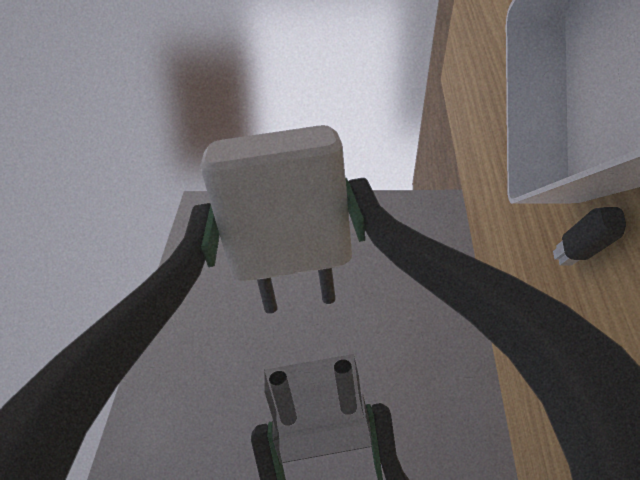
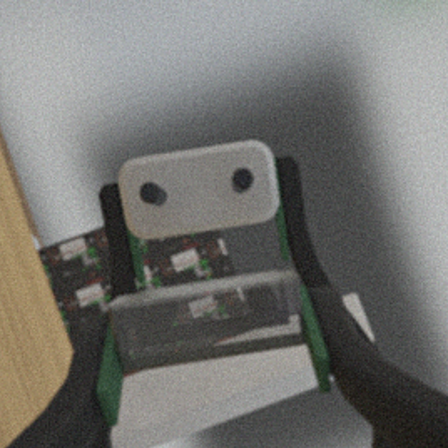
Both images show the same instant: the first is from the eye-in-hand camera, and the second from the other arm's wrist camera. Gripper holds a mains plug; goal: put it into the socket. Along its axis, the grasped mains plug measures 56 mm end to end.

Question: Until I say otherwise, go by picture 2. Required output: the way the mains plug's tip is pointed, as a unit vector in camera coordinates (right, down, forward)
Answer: [0.06, 0.23, -0.97]
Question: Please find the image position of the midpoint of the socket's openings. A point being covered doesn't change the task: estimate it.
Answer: (212, 300)
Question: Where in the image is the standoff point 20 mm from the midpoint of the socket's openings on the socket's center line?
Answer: (214, 289)
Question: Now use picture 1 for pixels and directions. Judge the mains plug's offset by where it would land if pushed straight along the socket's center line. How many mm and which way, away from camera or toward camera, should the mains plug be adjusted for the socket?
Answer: 22 mm toward the camera.
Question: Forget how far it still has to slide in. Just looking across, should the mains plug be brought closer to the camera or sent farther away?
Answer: closer
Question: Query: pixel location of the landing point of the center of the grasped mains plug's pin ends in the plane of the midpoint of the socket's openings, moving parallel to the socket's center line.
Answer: (303, 319)
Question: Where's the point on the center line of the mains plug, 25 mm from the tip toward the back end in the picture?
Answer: (288, 242)
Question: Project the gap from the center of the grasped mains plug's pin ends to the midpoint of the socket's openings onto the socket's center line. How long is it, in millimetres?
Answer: 6 mm
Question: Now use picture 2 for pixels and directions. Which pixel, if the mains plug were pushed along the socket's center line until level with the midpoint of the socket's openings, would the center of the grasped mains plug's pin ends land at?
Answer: (195, 184)
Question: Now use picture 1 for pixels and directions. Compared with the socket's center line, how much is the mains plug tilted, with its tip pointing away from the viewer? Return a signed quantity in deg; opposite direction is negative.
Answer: 1
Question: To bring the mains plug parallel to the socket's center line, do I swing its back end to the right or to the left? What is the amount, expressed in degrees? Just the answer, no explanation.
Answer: 1° left
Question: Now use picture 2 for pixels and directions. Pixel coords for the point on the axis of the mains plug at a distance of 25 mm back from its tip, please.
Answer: (199, 191)
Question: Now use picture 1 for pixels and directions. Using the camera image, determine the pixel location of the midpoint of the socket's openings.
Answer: (310, 372)
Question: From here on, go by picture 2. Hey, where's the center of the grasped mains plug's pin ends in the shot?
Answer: (196, 185)
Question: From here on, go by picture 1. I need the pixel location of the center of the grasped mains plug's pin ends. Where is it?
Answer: (300, 305)
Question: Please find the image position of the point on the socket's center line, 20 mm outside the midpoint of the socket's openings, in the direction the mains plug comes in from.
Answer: (299, 321)
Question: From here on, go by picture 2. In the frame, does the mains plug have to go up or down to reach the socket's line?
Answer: It has to go down in the frame.
